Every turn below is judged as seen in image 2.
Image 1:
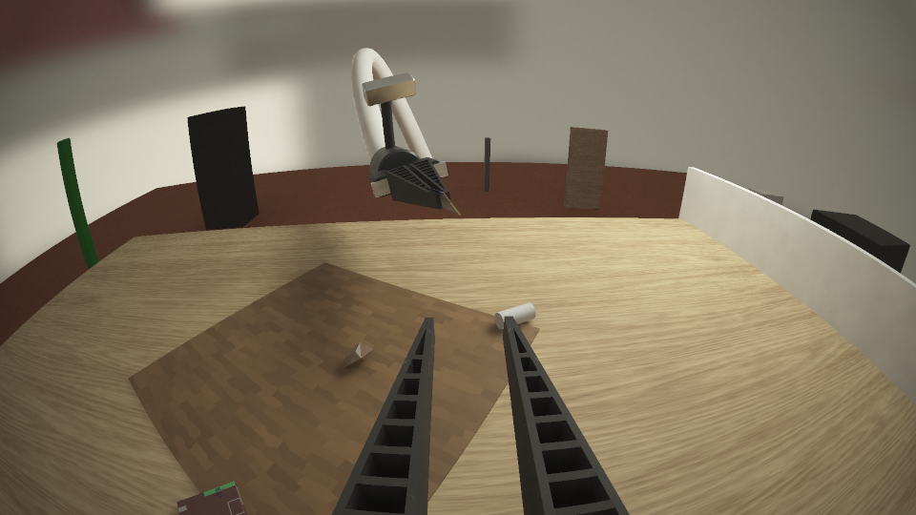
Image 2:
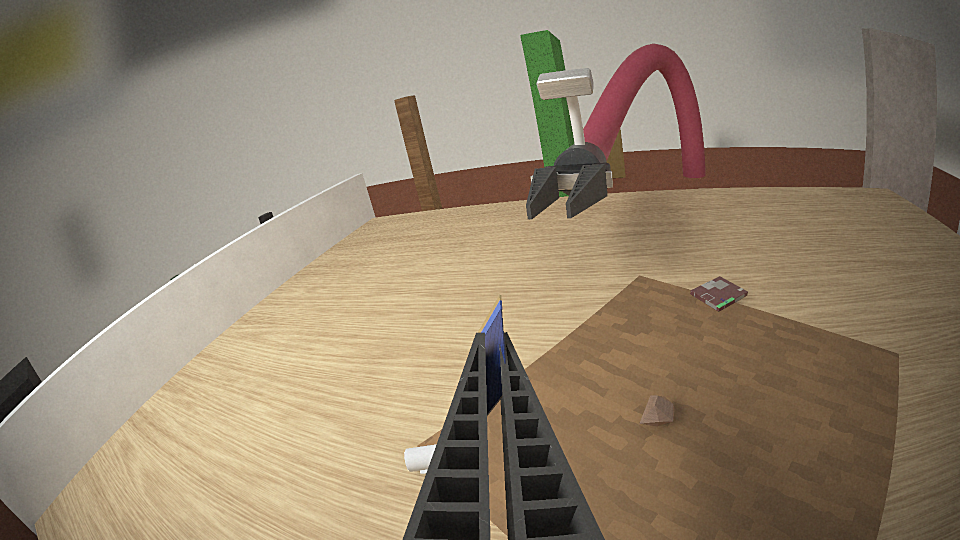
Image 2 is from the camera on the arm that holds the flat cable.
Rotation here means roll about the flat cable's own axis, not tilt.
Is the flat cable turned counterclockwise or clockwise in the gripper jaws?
Clockwise
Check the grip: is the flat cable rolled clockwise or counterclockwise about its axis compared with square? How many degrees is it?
23.5 deg clockwise
